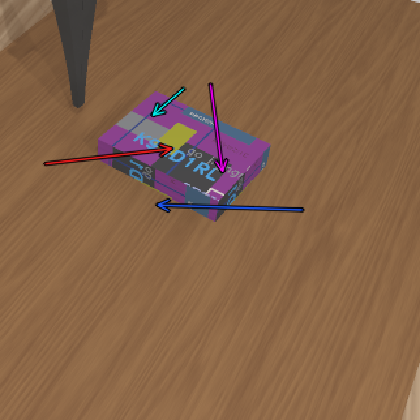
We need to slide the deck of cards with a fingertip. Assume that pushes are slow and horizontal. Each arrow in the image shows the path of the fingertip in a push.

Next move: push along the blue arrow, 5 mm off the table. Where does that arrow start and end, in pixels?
From (302, 209) to (158, 205)

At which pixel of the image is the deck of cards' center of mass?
(183, 152)

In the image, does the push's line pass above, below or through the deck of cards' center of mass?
Below it

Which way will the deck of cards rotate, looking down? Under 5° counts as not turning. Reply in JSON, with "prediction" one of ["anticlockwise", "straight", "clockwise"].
{"prediction": "clockwise"}
